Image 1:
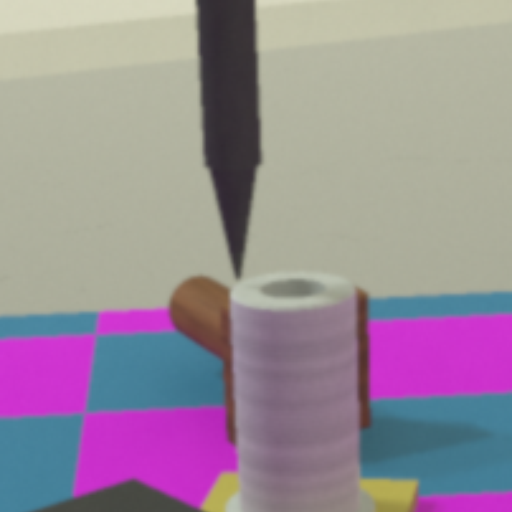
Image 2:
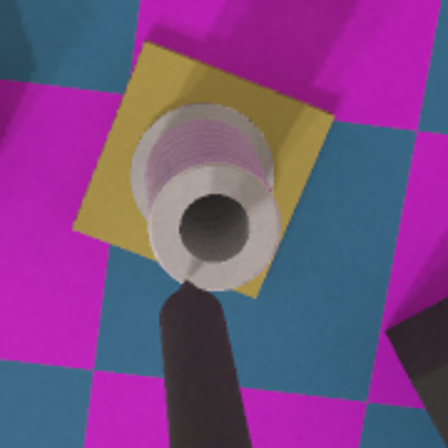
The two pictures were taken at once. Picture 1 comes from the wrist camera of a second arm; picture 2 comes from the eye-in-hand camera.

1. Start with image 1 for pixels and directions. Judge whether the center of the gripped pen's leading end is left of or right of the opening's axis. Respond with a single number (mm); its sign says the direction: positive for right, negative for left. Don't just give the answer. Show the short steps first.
Leading end at (238, 278), opening at (292, 288)
Gap along the axis ≈ 0.9 mm
Pushed straight in, it lands at (238, 285)
Its miss has a component of 54.1 px left
Scale that way ≈ 7.59 px/mm
Offset = 54.1 / 7.59 = 7.1 mm
So: -7.1
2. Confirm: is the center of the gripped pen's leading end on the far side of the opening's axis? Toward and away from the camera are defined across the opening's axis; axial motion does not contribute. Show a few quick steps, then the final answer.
Image 1: leading end at (238, 278), opening at (292, 288)
Image 2: leading end at (186, 282), opening at (214, 228)
Let g be the gap along the axis, d the offset away from image 1's camera, and s the offset to the right in image 1
s ≈ -7.1 mm
In image 1 it looks 1.5 mm out along the axis: 0.96 g + 0.29 d = 1.5
In image 2 it looks -4.9 mm across the axis (right is positive): -0.92 d + 0.38 s = -4.9
Solving: g = 0.8 mm, d = 2.4 mm
So: yes
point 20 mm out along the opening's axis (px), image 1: (287, 137)
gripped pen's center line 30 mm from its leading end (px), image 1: (227, 49)
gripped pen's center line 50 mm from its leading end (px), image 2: (207, 426)
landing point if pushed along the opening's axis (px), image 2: (186, 280)
